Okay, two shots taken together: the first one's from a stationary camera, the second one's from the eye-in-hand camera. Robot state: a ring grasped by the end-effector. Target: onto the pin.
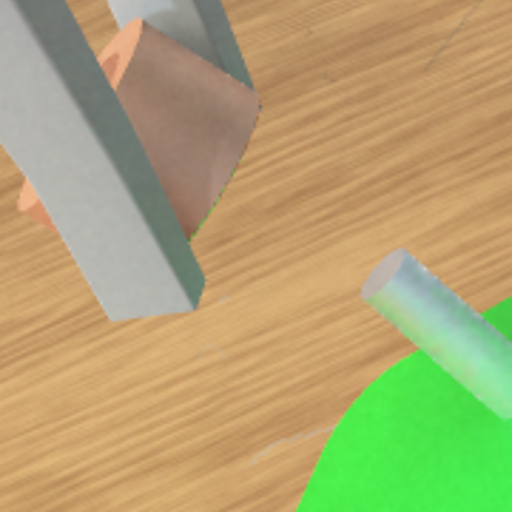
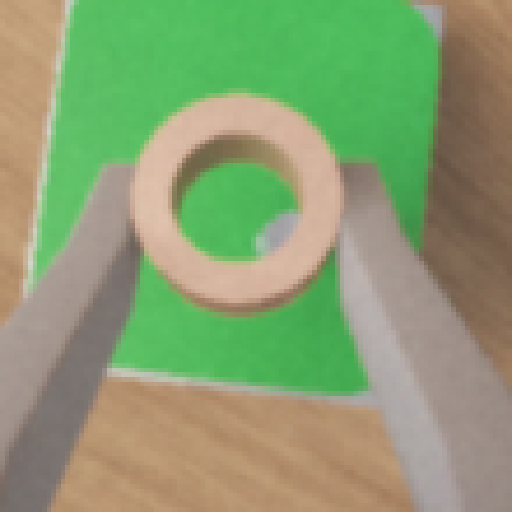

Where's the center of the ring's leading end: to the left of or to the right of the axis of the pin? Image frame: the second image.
Left

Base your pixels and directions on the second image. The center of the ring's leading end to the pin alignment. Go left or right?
Right

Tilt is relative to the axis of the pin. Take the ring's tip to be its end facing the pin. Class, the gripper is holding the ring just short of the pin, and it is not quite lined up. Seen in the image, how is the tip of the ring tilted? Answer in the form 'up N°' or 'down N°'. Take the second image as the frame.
down 7°

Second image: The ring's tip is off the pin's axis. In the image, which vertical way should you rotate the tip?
Up

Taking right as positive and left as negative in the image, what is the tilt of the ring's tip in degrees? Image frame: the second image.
5°

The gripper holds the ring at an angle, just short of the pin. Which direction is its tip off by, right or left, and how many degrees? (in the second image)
Right, 5 degrees

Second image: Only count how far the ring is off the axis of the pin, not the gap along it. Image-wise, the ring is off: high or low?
High

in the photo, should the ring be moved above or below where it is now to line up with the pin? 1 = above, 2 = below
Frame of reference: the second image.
2
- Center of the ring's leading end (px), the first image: (198, 188)
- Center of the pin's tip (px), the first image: (382, 273)
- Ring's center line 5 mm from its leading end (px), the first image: (163, 166)
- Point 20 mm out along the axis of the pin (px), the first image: (265, 171)
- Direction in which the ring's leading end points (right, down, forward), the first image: [0.82, 0.51, 0.24]
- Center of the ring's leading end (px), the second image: (240, 221)
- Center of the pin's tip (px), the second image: (291, 238)
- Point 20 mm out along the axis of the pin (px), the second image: (304, 231)
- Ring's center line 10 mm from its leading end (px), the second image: (238, 207)
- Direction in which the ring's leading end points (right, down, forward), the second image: [0.01, 0.24, 0.97]
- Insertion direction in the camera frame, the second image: [-0.07, 0.12, 0.99]
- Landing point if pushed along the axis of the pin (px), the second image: (230, 232)
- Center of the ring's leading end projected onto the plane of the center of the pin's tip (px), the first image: (359, 326)

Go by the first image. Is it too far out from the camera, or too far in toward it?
Too far in toward the camera, 7 mm.

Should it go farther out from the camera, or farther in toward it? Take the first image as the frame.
Farther out from the camera, 7 mm.
